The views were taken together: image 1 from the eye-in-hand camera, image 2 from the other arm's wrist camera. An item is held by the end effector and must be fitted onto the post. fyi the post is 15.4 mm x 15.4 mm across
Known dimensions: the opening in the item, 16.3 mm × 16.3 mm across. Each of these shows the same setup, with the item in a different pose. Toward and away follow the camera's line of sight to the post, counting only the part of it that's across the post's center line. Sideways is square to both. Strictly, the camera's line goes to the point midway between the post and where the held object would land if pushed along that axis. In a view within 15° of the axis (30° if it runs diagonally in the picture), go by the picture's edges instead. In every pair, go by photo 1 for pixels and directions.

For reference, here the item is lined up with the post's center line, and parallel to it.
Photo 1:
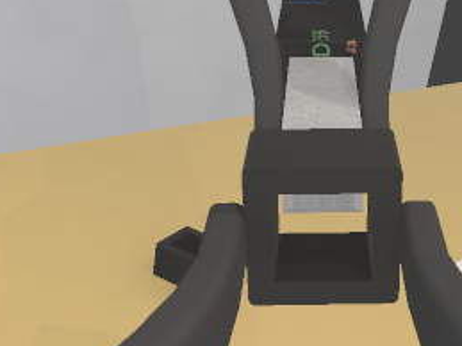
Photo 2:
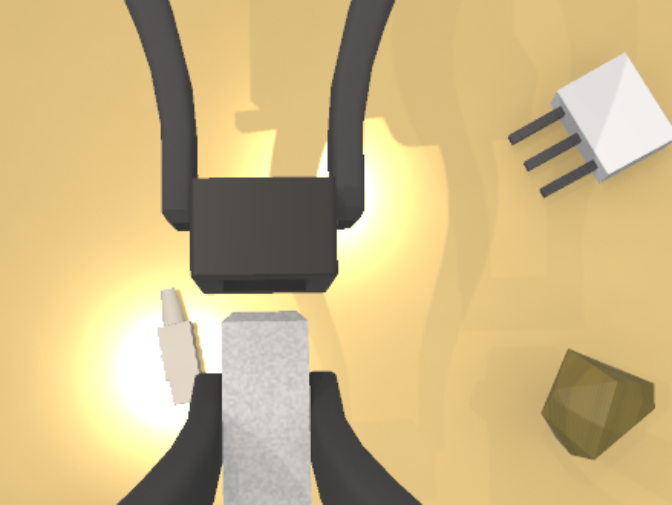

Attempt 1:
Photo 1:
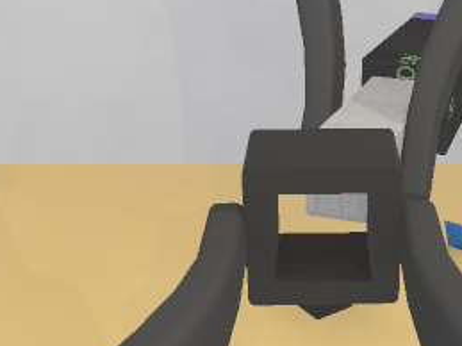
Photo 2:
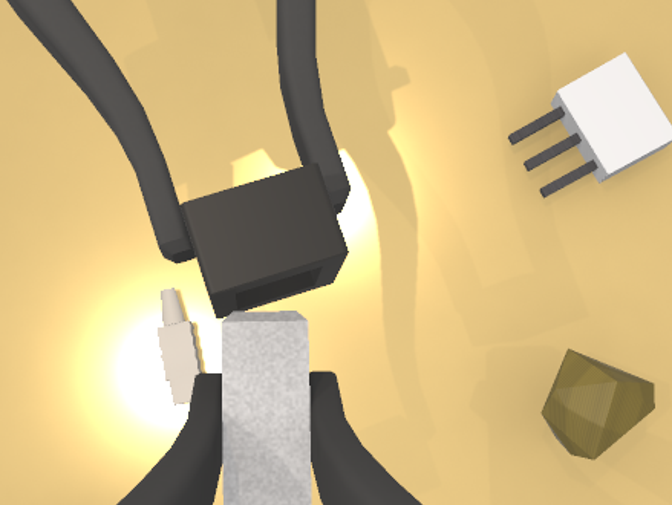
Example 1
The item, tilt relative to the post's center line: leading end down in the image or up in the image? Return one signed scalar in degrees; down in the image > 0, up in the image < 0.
-5
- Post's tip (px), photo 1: (342, 186)
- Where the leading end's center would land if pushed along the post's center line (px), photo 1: (329, 184)

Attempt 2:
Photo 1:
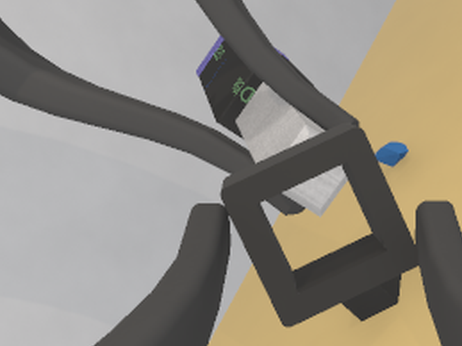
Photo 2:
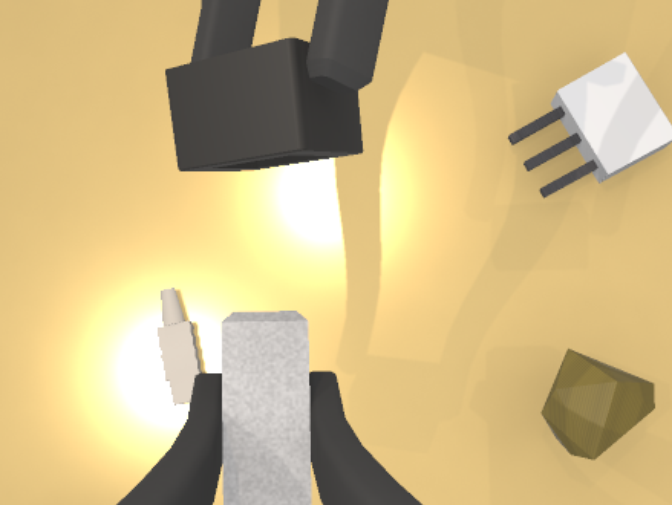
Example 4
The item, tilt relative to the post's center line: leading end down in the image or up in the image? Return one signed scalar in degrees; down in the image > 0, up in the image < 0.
+12
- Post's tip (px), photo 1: (315, 174)
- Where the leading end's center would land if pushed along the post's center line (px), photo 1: (288, 167)

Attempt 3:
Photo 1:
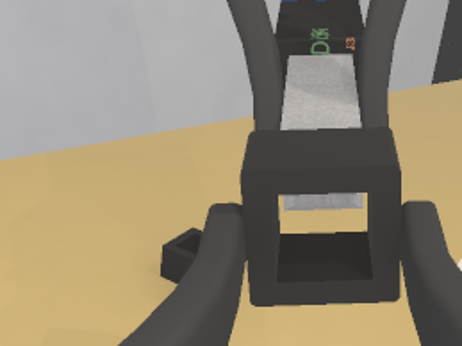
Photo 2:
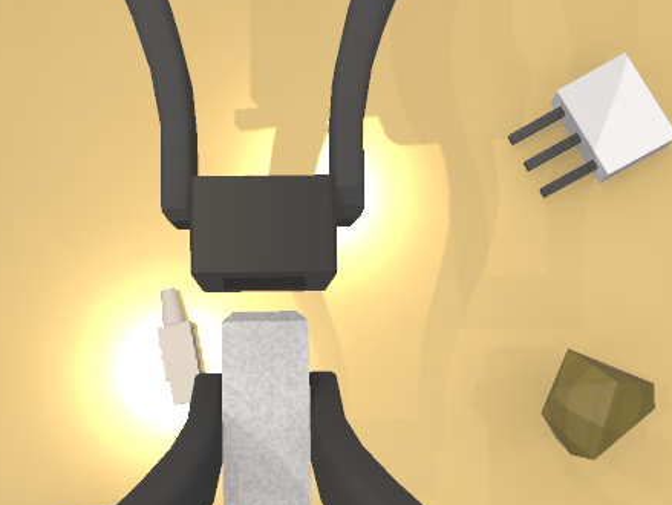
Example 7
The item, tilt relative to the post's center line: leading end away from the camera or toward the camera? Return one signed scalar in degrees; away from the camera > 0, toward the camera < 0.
0
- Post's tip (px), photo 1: (322, 178)
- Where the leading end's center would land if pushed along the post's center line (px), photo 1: (322, 179)

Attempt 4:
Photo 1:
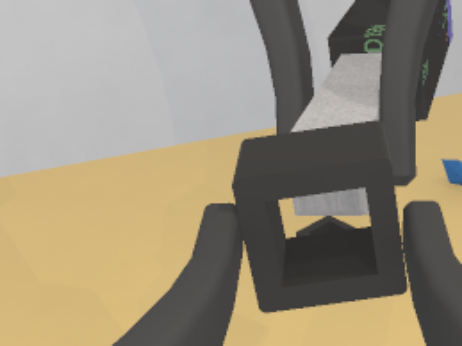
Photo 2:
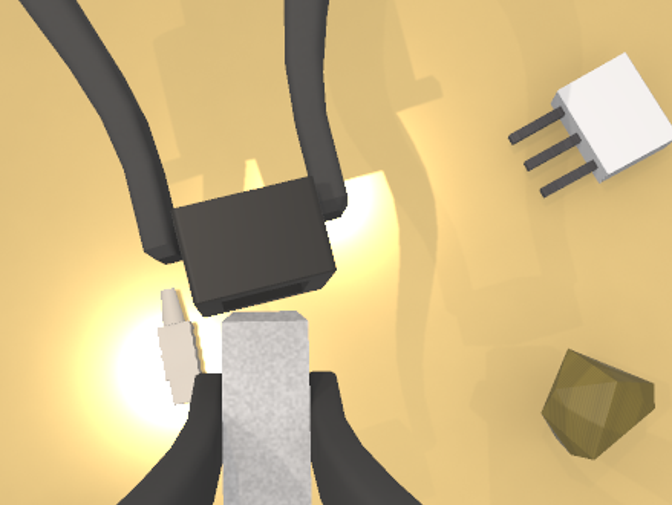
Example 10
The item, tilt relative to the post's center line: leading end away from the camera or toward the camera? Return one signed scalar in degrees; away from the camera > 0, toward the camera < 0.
+7
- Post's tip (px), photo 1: (326, 184)
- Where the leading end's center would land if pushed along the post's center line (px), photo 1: (326, 185)
